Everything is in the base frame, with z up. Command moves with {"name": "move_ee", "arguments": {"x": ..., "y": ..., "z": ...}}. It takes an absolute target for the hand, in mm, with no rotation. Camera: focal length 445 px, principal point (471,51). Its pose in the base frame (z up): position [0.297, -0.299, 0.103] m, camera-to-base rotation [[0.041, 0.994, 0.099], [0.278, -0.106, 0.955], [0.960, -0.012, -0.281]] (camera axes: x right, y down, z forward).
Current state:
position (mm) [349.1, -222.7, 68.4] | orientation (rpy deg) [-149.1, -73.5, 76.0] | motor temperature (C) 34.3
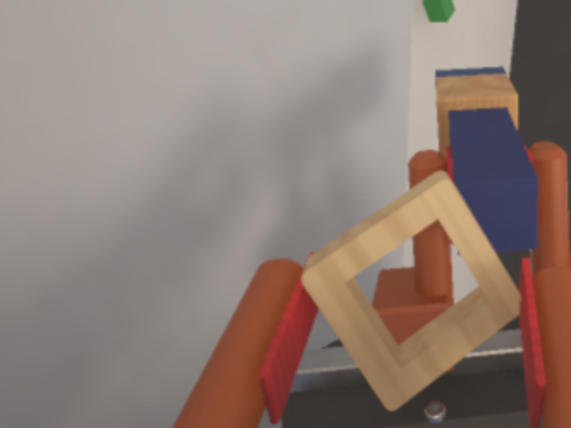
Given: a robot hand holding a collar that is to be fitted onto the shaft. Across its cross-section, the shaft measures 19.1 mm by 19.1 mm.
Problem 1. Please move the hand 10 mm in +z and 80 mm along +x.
{"name": "move_ee", "arguments": {"x": 429.1, "y": -222.7, "z": 78.4}}
